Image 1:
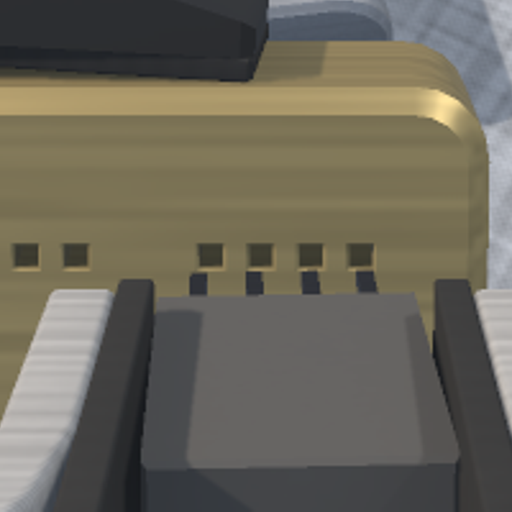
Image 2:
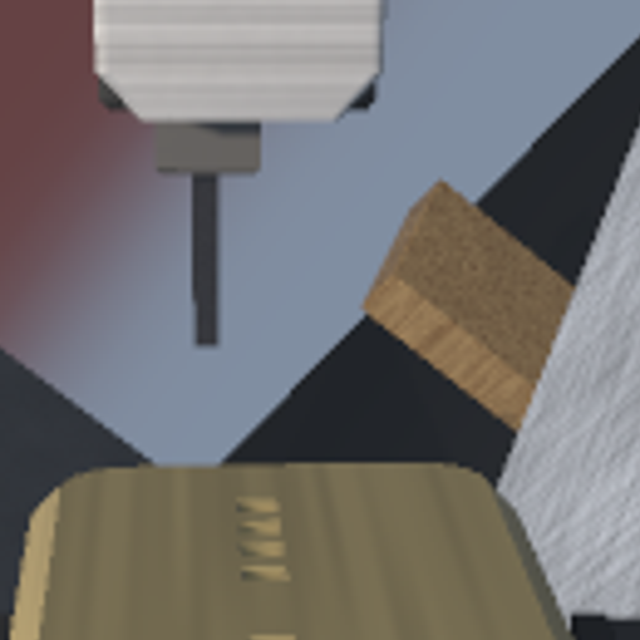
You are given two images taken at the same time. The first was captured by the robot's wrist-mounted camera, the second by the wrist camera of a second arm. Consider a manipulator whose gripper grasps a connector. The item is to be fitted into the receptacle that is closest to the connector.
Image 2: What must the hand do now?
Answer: Swing the connector's tail end 3 degrees nearer to the camera, pivoting on its leading end. Shift the connector 3 mm to the right. Then guide it straight in.
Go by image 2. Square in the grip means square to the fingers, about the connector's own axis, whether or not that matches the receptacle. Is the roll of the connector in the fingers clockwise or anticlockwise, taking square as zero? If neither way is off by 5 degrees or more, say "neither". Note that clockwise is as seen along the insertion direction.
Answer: neither
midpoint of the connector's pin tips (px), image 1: (281, 279)
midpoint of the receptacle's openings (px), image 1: (286, 257)
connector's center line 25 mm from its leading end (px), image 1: (298, 477)
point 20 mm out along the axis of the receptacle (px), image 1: (283, 378)
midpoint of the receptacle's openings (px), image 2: (260, 538)
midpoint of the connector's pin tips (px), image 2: (205, 322)
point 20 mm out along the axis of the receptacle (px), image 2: (256, 119)
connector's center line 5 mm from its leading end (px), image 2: (205, 214)
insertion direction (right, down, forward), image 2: [0.00, 0.91, 0.41]
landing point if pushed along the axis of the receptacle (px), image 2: (209, 540)
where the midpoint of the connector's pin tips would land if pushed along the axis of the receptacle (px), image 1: (283, 222)
